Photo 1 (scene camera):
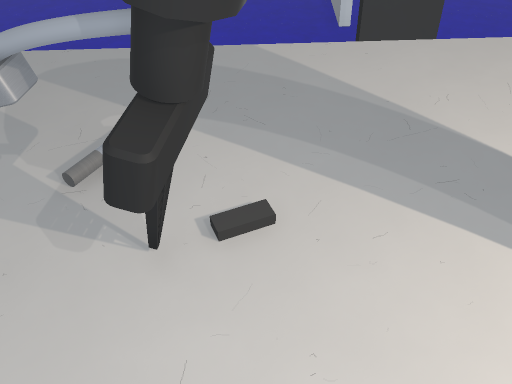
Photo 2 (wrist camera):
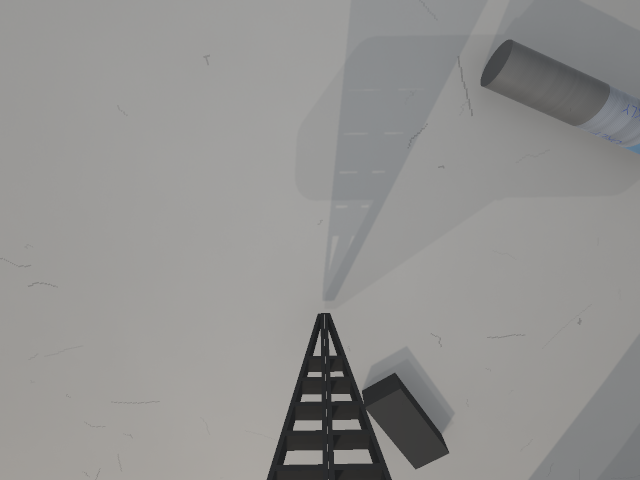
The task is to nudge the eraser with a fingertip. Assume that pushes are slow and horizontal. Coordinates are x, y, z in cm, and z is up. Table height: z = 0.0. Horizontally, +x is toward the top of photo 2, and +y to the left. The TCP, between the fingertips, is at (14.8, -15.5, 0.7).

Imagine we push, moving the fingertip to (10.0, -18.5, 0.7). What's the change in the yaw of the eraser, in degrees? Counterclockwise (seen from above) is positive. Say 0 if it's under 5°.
0
